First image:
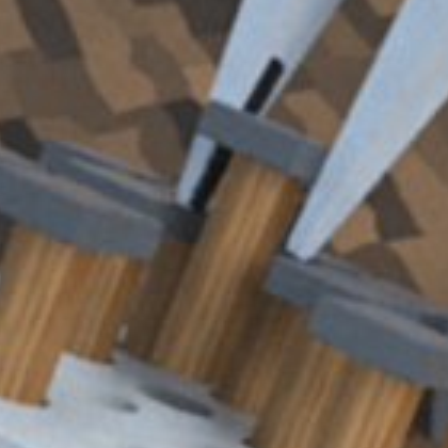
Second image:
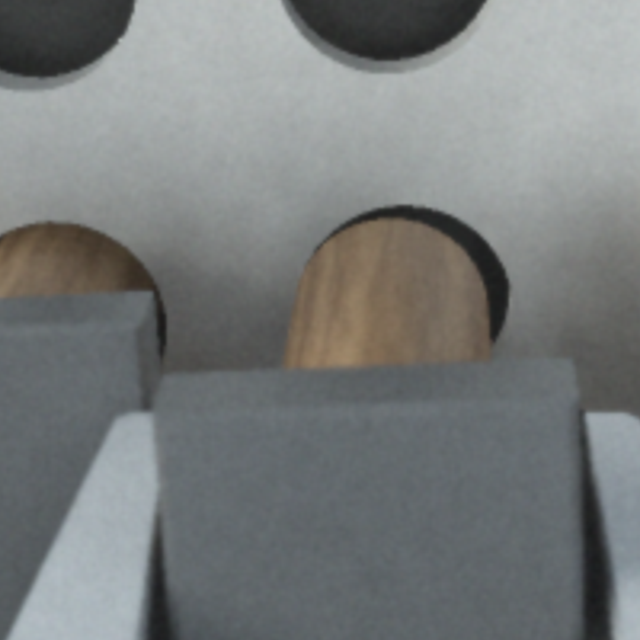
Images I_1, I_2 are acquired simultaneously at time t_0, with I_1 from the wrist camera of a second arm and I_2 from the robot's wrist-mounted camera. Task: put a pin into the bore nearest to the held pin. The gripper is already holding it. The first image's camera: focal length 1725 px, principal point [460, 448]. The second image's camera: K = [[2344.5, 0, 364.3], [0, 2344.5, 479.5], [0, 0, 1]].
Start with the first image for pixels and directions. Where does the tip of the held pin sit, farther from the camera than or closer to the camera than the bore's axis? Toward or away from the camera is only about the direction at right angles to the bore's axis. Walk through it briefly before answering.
The first image: tip at [186, 372], bore at [176, 401]
The second image: tip at [390, 313], bore at [404, 311]
Let g be the gap along the axis, d the offset away from the first image's camera, and s the offset to the right in the first image
s ≈ -0.2 mm
In the first image it looks 5.8 mm out along the axis: 0.98 g + 0.19 d = 5.8
In the second image it looks 0.1 mm out along the axis: 0.29 g + 0.79 d + 0.53 s = 0.1
Solving: g = 6.3 mm, d = -2.1 mm
Final answer: Closer
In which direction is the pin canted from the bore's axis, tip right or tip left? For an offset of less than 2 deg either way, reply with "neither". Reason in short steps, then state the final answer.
Tip at [186, 372]
30 mm back along its center line: [246, 224]
If it were straight, that would be at [243, 223]
The difference has a component of 2.5 px right
At about 5.46 px/mm, that's 2.5 / 5.46 = 0.5 mm
Its tail end leans asin(0.5 / 30) = 1° that way, so its tip points left
Final answer: neither
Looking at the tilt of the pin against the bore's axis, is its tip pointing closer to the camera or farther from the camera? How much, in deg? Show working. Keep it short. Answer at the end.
If it were straight, the pin would be seen about 80° from end-on
It's seen about 80° from end-on
Its tail end leans 80 - 80 = 0°
Final answer: 0 deg
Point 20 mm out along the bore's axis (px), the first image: [213, 303]
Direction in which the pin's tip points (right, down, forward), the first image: [-0.39, 0.91, 0.15]
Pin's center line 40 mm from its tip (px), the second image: [378, 534]
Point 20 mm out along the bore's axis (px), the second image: [405, 401]
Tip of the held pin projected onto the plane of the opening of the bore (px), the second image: [391, 287]
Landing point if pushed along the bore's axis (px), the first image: [174, 402]
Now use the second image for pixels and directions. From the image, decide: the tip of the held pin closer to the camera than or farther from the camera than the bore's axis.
Closer
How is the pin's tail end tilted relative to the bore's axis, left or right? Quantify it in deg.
Left, 1 deg
